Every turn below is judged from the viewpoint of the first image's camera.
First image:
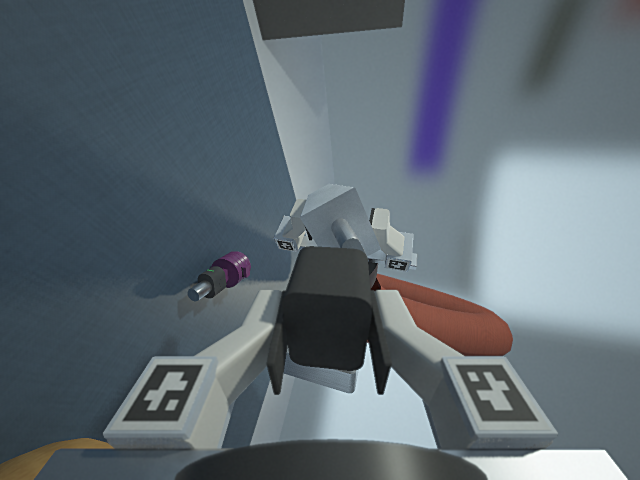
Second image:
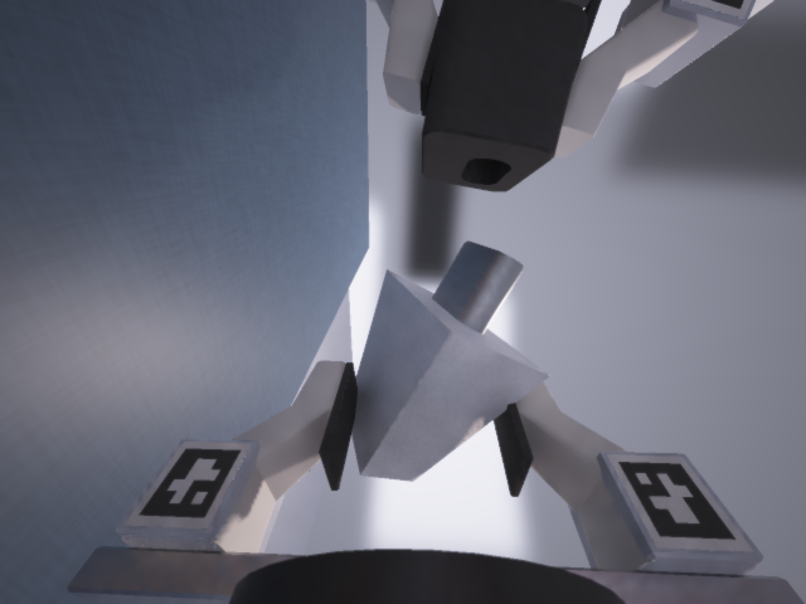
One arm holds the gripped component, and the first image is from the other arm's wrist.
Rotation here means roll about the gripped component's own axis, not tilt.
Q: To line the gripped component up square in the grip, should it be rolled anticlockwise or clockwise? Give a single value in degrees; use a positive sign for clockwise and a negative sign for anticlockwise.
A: +26
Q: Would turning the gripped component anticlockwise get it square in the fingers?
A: no
